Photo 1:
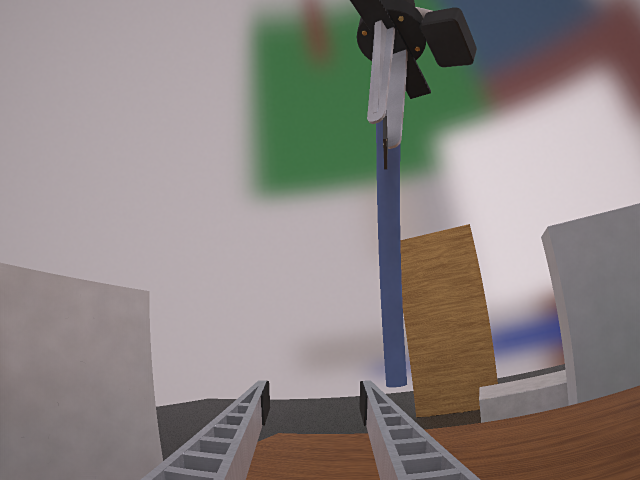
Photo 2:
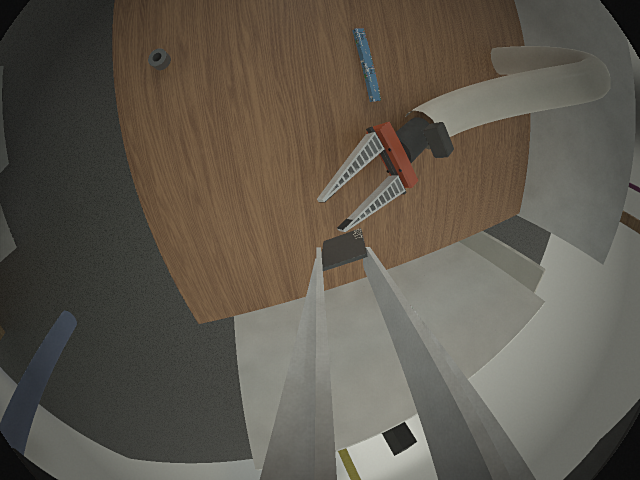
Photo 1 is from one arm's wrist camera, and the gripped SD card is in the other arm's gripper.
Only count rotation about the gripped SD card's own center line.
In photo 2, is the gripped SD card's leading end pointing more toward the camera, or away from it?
Away
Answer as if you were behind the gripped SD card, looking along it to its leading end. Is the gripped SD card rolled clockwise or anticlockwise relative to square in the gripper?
Anticlockwise
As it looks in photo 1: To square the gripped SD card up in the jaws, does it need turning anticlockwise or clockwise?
Anticlockwise
